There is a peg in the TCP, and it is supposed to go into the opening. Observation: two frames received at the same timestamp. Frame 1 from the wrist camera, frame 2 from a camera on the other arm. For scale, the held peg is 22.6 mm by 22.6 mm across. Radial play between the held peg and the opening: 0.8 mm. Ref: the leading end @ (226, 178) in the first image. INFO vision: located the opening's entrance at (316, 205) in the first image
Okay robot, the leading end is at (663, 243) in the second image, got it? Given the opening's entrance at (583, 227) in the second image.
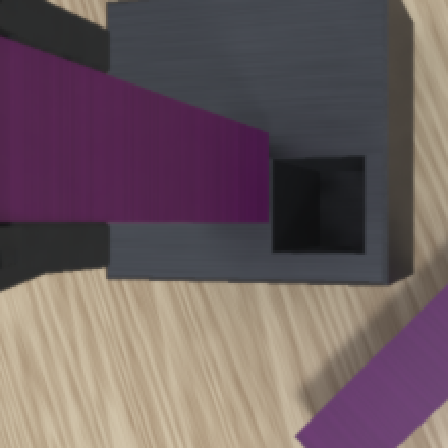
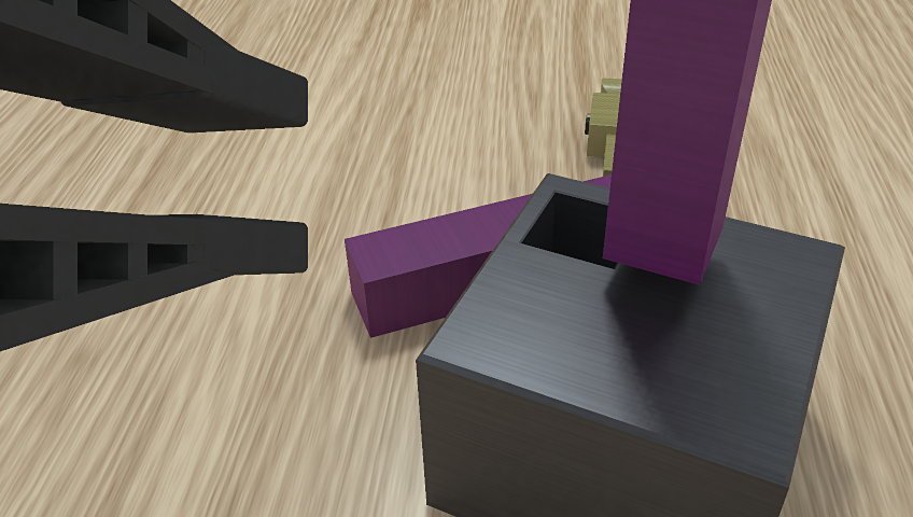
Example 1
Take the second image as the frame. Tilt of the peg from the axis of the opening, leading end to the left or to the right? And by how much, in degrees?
0.0°
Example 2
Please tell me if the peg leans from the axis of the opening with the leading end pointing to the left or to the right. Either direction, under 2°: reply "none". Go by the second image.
none
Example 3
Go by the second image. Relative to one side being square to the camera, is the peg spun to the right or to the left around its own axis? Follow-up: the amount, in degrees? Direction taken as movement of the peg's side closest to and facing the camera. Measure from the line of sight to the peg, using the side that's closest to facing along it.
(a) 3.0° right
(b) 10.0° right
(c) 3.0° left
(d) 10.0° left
d
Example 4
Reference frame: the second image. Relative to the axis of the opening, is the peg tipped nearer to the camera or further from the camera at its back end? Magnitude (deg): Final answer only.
0.0°
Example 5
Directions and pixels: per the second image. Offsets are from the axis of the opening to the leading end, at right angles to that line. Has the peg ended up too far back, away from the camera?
No
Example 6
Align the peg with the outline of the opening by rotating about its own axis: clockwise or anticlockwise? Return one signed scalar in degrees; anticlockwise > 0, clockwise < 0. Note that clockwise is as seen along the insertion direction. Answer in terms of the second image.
0.0
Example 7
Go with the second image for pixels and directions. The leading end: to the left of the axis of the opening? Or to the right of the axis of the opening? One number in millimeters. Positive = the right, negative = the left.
19.8
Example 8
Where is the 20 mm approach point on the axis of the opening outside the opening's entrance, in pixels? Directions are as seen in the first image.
(295, 203)
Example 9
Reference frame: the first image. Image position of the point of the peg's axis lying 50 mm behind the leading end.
(137, 165)
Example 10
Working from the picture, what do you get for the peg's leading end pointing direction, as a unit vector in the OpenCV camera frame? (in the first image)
[0.33, 0.00, 0.95]
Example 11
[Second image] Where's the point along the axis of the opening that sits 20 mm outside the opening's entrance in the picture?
(588, 161)
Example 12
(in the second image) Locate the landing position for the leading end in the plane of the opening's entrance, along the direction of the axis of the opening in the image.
(660, 266)
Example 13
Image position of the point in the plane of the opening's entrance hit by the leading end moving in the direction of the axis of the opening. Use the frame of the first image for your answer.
(235, 180)
